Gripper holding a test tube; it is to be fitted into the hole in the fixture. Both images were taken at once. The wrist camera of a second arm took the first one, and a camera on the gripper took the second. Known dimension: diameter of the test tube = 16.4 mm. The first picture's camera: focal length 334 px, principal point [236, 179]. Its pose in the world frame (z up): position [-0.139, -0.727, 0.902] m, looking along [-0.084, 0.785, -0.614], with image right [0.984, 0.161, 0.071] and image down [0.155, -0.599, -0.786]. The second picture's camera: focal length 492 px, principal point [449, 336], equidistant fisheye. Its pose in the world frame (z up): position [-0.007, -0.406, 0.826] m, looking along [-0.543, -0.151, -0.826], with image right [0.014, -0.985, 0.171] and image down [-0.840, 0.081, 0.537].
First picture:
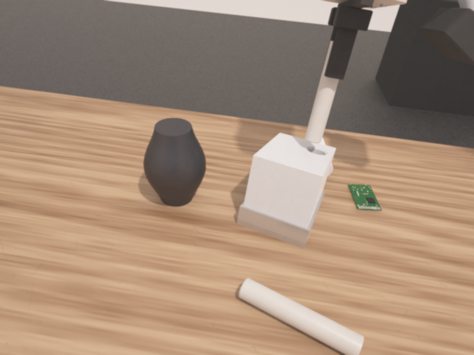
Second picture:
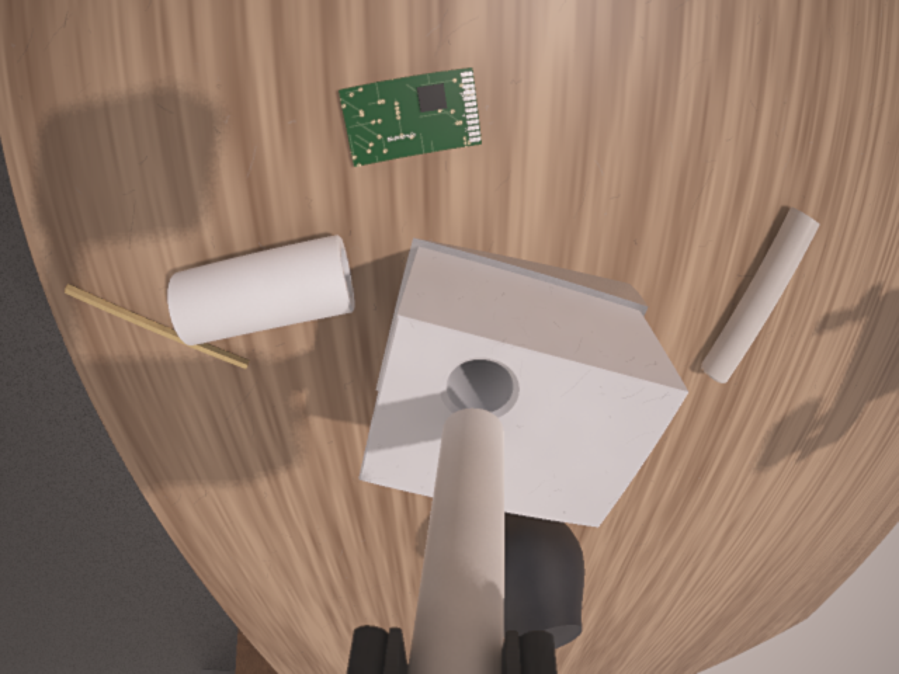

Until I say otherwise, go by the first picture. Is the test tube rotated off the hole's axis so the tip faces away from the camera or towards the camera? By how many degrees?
towards, 2 degrees
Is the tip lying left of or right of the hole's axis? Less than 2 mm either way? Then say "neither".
left
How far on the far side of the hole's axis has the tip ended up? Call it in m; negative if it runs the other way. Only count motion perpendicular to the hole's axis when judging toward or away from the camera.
0.000
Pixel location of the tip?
[312, 140]
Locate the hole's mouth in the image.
[316, 150]
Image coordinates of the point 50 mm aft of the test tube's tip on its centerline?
[326, 90]
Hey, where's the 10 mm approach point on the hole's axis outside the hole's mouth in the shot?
[319, 141]
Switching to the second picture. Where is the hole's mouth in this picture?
[479, 391]
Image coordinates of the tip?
[473, 430]
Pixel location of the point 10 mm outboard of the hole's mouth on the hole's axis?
[479, 413]
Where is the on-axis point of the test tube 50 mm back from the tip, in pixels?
[461, 591]
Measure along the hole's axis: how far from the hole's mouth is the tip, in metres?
0.009 m
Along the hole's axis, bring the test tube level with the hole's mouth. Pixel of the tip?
[473, 409]
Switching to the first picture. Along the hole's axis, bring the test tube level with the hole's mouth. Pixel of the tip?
[310, 148]
